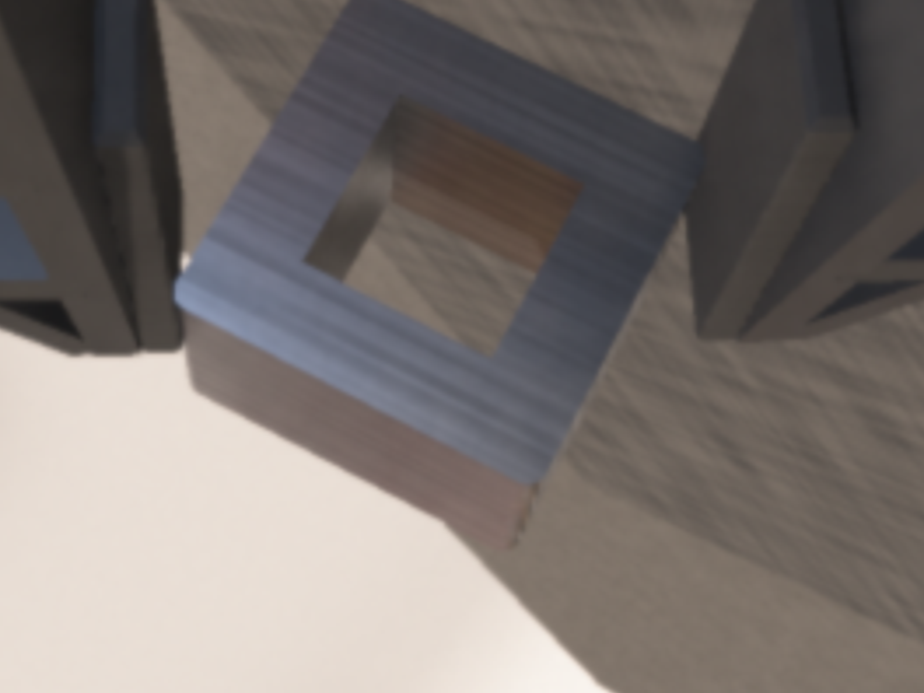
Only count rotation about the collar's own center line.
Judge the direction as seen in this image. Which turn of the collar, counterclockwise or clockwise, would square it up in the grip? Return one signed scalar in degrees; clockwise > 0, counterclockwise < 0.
-30
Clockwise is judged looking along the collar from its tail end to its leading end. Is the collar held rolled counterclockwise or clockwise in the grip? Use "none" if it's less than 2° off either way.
Clockwise
